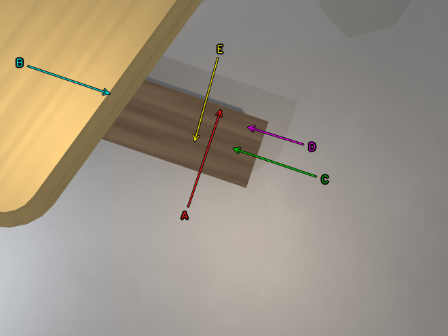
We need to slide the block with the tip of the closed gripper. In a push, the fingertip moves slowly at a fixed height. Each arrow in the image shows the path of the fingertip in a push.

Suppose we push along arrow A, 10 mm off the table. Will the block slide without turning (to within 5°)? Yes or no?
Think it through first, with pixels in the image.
The push goes from [188, 206] to [220, 110].
In the image, it goes mostly up.
The center of mass is at [168, 126].
The push's line passes right of the center of mass.
Pushing up, right of the center of mass, turns it counterclockwise.
Answer: No
